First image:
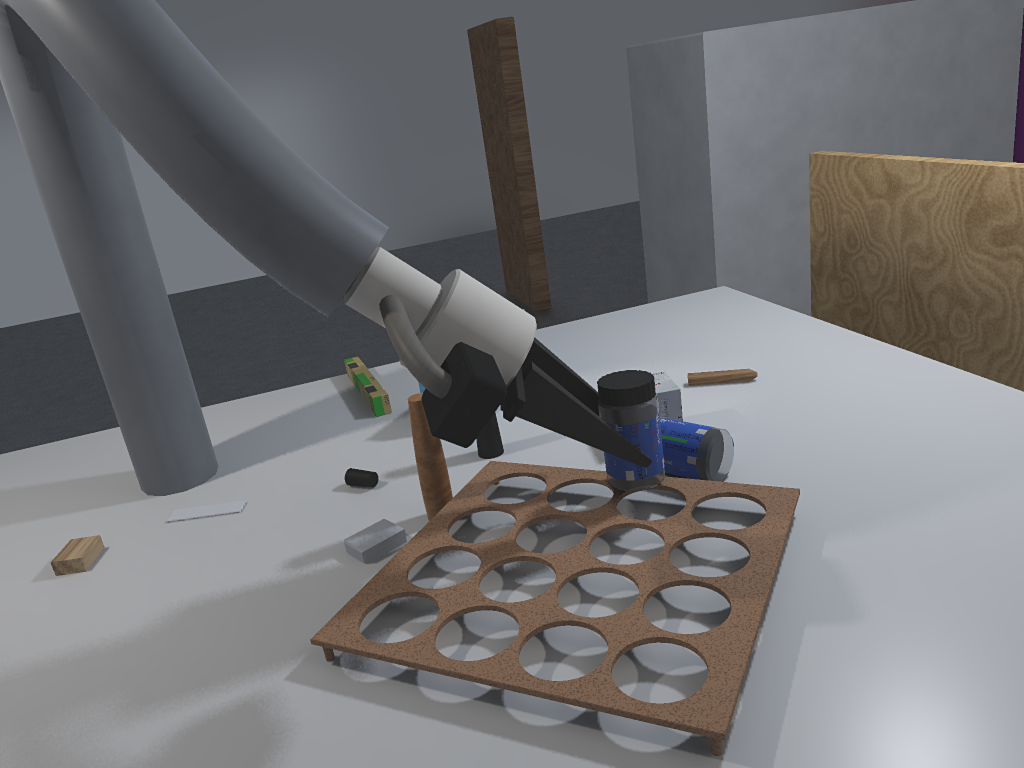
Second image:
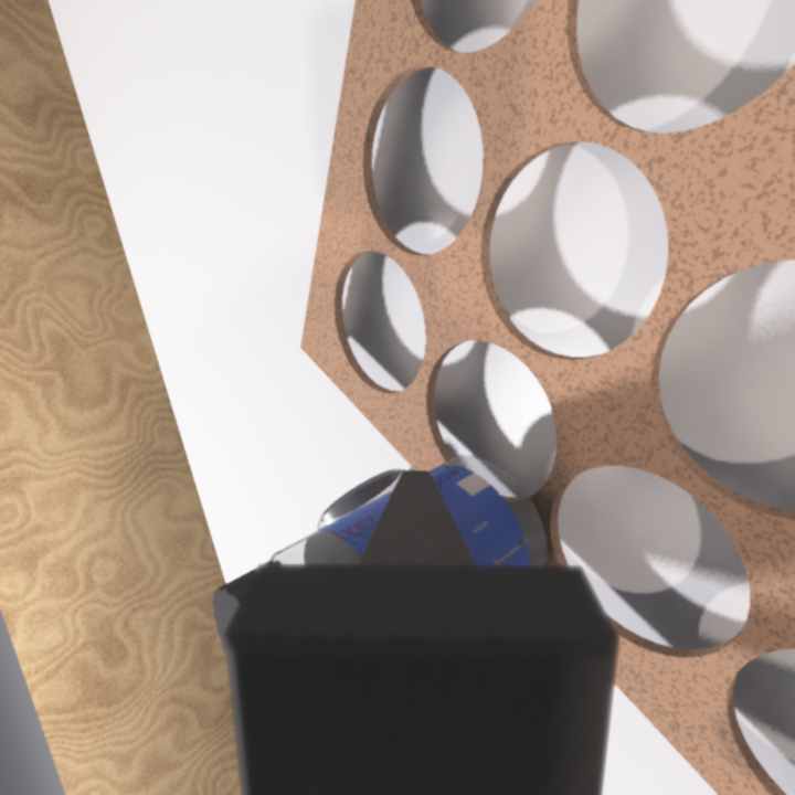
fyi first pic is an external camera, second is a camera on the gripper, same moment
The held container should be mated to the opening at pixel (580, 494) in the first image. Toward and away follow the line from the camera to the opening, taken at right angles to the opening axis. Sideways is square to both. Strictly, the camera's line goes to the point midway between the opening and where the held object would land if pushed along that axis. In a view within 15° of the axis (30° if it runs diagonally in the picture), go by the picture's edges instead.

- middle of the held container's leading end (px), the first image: (636, 479)
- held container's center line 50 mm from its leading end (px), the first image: (628, 411)
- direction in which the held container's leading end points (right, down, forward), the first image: [0.15, 0.94, 0.31]
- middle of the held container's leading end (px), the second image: (491, 518)
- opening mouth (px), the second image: (636, 561)
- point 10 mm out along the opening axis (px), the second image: (613, 581)
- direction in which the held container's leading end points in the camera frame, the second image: [0.75, -0.30, 0.59]
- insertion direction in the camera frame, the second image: [0.75, -0.26, 0.61]
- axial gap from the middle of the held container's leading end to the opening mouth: 3.8 mm
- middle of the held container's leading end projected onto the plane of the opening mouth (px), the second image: (499, 513)
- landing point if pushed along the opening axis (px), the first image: (636, 484)
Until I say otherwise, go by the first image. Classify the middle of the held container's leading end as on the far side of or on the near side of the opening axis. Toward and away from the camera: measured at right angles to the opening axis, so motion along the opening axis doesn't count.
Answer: far side
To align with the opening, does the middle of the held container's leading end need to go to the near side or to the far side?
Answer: near side
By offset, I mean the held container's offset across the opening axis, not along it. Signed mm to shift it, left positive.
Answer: 39.1 mm
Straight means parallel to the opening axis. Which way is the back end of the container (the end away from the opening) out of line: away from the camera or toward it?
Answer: Away from the camera
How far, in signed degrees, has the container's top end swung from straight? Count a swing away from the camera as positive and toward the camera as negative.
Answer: +2°
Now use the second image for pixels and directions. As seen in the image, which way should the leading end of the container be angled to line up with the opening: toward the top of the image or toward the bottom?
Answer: bottom
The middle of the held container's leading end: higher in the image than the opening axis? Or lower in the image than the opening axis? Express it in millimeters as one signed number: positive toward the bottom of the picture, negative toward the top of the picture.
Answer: -28.0
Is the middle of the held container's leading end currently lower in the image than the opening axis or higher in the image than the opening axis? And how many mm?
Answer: higher, 28.0 mm
